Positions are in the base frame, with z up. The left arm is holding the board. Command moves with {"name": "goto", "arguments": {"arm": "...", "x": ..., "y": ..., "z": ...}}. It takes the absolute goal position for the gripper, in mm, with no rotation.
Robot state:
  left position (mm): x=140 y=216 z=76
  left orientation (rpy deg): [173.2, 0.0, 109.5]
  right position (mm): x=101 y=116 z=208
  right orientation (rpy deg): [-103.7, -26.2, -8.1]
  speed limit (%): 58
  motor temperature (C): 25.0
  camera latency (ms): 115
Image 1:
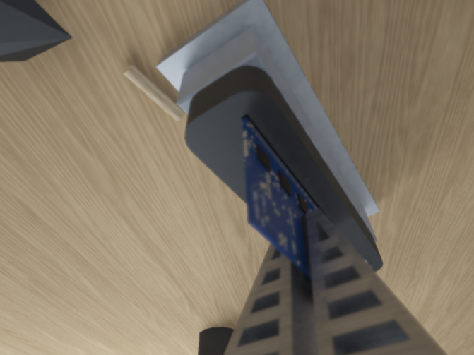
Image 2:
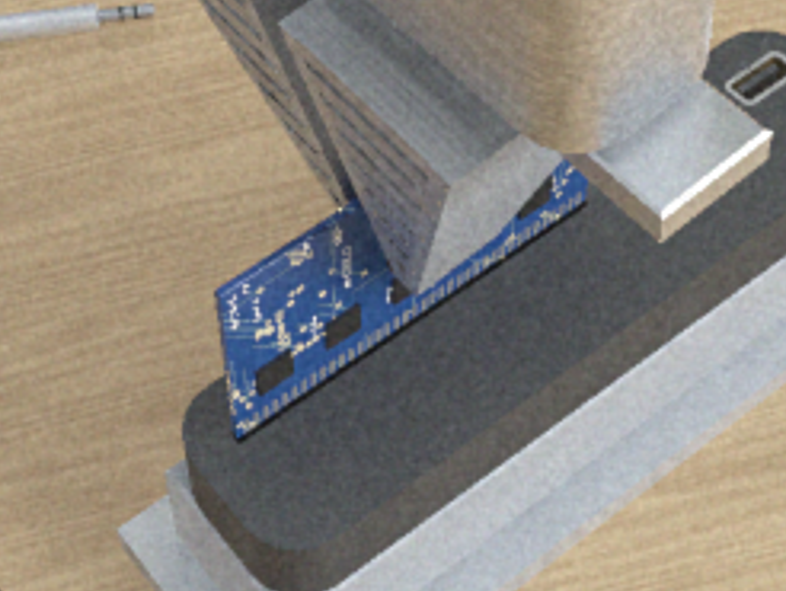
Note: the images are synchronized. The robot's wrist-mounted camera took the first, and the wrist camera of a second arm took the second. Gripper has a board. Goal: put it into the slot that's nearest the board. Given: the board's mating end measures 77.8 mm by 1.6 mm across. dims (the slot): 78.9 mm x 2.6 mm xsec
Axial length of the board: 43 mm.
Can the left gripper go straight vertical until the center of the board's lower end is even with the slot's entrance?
{"name": "goto", "arguments": {"arm": "left", "x": 140, "y": 216, "z": 75}}
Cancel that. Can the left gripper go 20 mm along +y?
{"name": "goto", "arguments": {"arm": "left", "x": 140, "y": 236, "z": 76}}
